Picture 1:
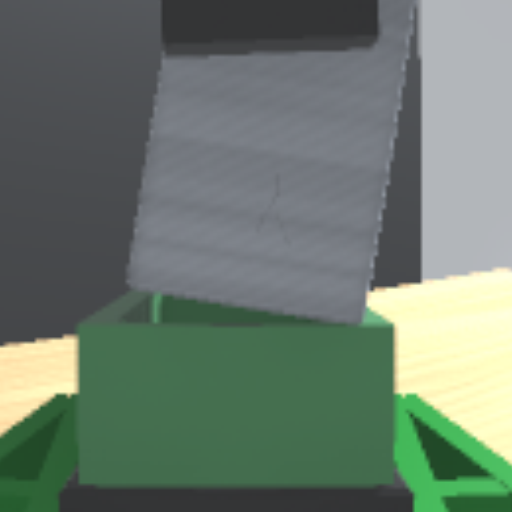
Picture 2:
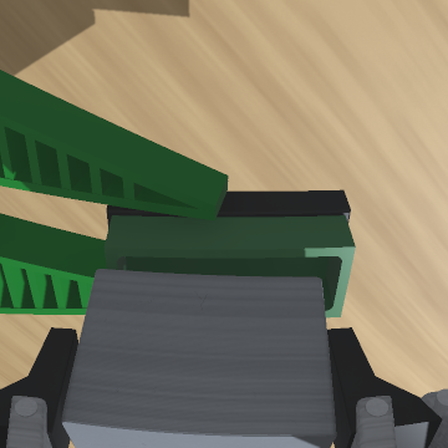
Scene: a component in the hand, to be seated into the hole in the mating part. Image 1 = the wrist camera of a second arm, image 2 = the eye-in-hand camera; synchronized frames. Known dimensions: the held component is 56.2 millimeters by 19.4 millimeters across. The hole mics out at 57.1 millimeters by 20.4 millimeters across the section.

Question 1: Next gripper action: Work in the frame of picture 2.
Tilt the component's back end 2.9 deg right and 9.1 deg towards the camera, pivoting on its leading end. Move the component 5.6 mm right and 0.6 mm towards the camera. Then guide it straight in.

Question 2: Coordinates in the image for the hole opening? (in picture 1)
(236, 300)

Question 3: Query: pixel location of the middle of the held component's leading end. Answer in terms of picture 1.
(243, 276)

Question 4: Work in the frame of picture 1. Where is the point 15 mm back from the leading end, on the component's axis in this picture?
(267, 132)

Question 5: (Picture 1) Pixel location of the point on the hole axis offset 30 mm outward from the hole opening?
(236, 25)

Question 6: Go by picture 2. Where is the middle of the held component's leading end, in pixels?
(208, 296)

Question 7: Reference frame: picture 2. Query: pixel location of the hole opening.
(229, 287)

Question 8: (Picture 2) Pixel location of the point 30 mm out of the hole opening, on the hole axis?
(232, 379)

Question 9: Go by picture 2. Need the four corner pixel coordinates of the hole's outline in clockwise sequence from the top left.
(116, 256), (343, 255), (332, 310), (123, 311)

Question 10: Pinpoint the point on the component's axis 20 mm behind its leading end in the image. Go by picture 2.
(203, 364)

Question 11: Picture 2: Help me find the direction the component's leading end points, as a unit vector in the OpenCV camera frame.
[0.06, -0.55, 0.84]

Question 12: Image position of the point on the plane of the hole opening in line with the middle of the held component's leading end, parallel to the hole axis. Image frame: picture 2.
(208, 289)

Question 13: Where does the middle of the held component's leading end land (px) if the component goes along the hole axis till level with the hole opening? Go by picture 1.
(243, 303)

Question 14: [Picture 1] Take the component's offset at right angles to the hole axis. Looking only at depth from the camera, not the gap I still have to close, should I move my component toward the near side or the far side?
Toward the far side.

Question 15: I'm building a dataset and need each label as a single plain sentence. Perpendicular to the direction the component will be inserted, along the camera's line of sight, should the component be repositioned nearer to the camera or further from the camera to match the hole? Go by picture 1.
It should be repositioned further from the camera.
